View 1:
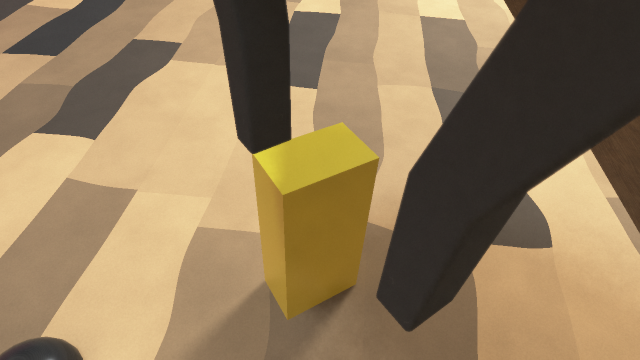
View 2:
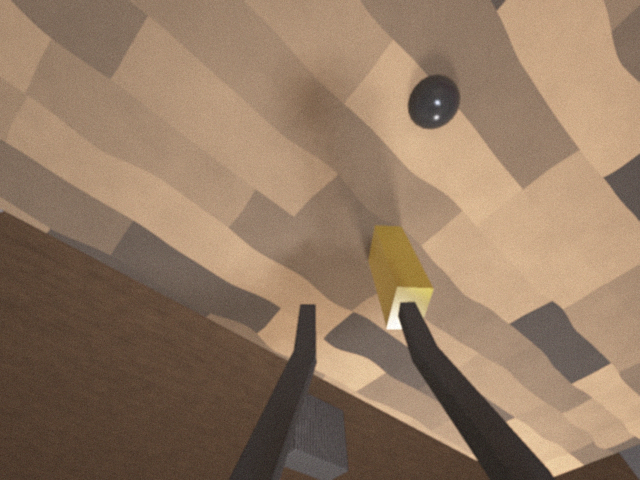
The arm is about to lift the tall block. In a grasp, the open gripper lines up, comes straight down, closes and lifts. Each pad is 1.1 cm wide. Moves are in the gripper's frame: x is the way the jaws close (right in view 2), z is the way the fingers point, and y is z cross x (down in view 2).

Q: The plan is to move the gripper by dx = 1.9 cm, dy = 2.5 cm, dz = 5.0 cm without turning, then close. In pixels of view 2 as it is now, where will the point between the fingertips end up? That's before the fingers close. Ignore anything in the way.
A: (373, 285)

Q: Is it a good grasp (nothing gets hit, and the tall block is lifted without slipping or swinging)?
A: No.

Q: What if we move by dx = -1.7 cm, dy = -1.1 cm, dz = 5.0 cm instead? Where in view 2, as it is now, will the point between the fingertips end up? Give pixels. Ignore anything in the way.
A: (322, 242)

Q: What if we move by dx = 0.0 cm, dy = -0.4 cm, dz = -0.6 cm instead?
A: (359, 312)

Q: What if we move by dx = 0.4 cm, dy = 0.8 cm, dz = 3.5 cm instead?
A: (355, 280)

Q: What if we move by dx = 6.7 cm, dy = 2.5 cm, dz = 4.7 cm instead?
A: (441, 286)
